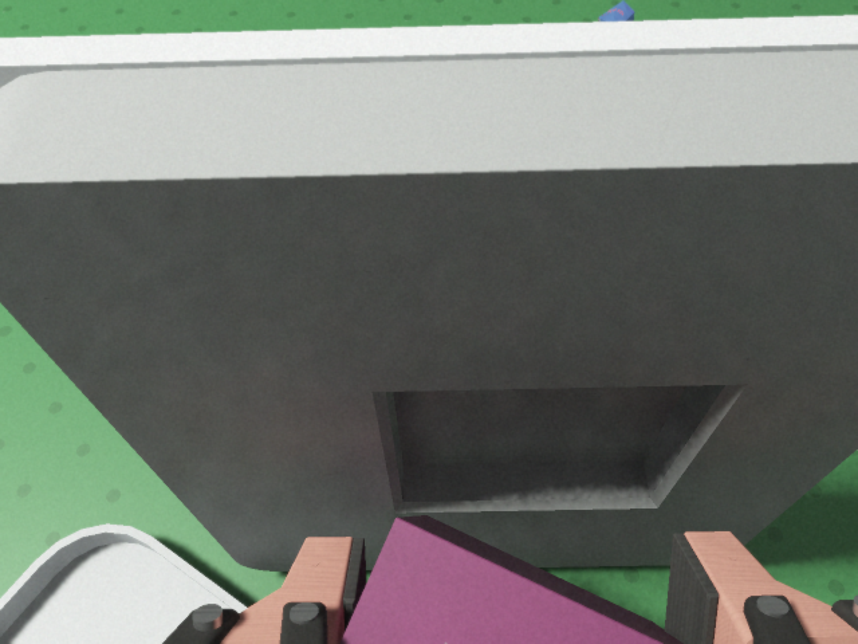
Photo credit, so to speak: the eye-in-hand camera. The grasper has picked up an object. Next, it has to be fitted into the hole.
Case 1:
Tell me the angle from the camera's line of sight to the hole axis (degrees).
68.2

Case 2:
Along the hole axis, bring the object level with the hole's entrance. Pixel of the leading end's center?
(534, 461)

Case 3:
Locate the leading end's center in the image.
(544, 577)

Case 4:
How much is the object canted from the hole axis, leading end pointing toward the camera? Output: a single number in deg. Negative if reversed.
16.4

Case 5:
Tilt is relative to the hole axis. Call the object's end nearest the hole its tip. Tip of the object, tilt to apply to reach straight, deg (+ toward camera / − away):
-16.4°

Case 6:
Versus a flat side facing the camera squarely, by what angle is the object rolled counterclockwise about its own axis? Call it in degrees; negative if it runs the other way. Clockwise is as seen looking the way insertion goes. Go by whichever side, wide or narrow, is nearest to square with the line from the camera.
-5.5

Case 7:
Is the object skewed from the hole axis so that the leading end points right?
Yes

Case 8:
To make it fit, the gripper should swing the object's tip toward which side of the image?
Left

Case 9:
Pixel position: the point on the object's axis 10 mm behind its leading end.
(524, 628)

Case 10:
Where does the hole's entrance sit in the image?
(539, 460)
